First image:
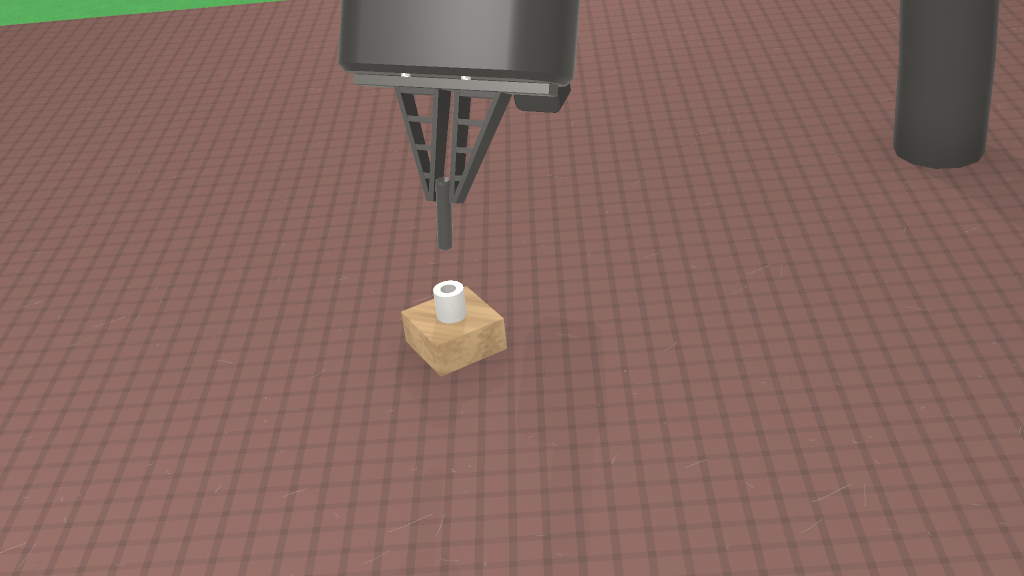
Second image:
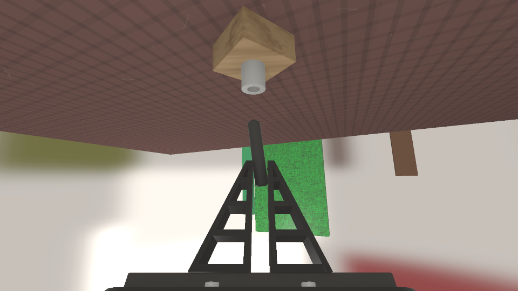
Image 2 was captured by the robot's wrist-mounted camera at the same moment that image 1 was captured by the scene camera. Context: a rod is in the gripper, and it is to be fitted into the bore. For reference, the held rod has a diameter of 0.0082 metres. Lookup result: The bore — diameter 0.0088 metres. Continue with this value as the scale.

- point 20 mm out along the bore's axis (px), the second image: [254, 117]
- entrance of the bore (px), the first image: [448, 288]
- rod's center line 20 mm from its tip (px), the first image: [444, 215]
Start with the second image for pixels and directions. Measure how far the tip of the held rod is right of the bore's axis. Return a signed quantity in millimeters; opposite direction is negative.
-0.5
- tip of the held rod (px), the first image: [445, 247]
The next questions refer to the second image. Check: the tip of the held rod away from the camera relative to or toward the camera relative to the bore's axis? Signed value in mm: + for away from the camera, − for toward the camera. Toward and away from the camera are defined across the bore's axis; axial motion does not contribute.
-3.8
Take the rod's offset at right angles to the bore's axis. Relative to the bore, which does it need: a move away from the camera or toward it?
away
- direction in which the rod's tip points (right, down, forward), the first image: [-0.01, 0.82, 0.57]
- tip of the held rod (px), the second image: [253, 121]
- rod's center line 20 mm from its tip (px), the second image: [257, 151]
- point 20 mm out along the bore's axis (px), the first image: [443, 257]
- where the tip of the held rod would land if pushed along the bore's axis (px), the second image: [252, 86]
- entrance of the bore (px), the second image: [253, 89]
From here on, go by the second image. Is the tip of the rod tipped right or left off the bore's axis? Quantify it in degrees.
left, 6°
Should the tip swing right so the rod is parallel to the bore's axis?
yes
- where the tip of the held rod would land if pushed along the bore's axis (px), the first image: [450, 285]
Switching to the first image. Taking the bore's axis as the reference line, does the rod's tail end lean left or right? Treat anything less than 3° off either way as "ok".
right
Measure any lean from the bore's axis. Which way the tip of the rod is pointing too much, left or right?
It points too much to the left.
